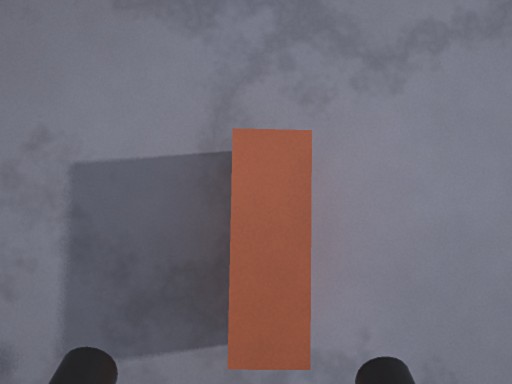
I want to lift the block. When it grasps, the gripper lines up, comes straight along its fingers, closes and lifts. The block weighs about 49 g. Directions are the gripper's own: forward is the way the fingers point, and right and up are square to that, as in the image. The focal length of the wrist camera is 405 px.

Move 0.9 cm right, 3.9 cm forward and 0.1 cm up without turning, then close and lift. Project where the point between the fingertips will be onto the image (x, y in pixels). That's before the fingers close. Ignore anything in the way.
(272, 266)

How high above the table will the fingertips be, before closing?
3.1 cm

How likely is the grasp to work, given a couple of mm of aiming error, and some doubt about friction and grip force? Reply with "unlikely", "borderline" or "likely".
likely

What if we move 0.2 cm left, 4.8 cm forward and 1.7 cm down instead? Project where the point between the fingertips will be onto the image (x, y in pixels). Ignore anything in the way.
(234, 298)

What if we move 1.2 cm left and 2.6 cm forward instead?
(195, 292)

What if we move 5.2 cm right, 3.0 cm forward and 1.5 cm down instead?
(418, 336)

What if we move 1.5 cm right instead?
(309, 370)
